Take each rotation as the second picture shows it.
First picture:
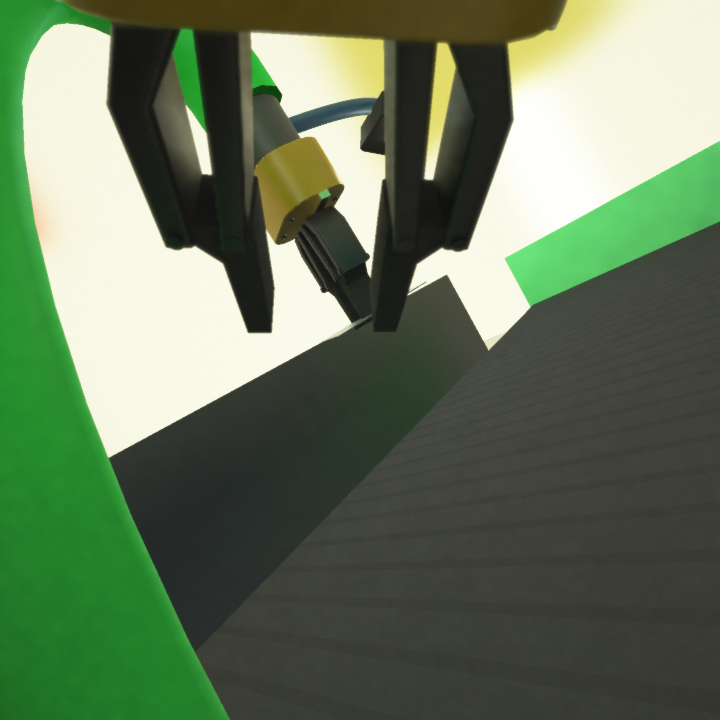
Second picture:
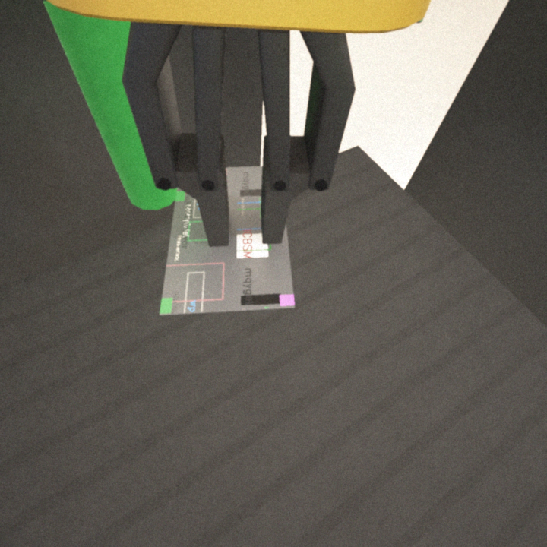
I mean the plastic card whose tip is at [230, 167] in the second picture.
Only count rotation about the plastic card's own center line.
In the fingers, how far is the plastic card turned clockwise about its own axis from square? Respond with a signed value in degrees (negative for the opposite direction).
-3
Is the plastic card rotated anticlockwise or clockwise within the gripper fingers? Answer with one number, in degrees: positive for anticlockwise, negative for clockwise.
3
